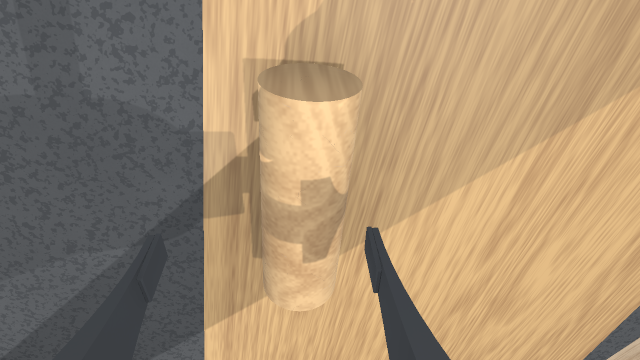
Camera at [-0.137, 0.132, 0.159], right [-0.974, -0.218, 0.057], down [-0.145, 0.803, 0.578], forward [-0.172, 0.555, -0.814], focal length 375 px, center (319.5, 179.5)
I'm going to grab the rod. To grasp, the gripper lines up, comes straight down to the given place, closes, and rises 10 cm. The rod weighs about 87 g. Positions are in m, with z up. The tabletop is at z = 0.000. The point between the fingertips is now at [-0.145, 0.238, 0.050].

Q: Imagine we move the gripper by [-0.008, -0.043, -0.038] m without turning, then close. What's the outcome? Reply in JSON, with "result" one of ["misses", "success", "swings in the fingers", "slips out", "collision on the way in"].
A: {"result": "success"}

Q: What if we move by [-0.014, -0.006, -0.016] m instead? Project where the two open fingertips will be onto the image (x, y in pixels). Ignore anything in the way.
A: [209, 210] and [393, 205]

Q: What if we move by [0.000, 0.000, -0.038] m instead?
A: [187, 186] and [352, 182]
